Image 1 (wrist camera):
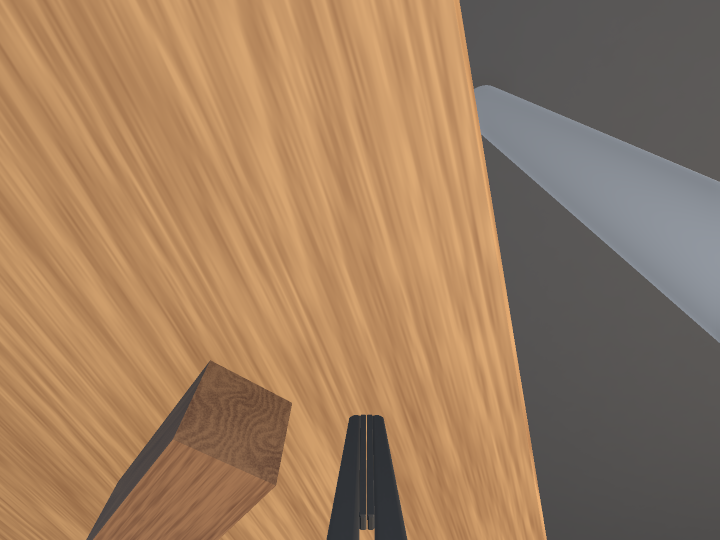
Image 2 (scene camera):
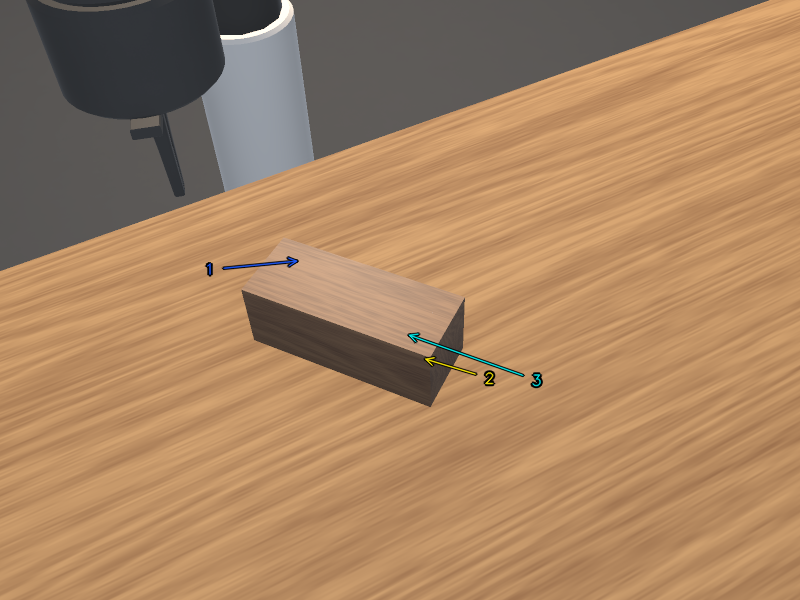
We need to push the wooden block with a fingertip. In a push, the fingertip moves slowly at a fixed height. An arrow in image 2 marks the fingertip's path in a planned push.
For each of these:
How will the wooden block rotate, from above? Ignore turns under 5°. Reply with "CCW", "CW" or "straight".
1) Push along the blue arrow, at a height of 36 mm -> CW
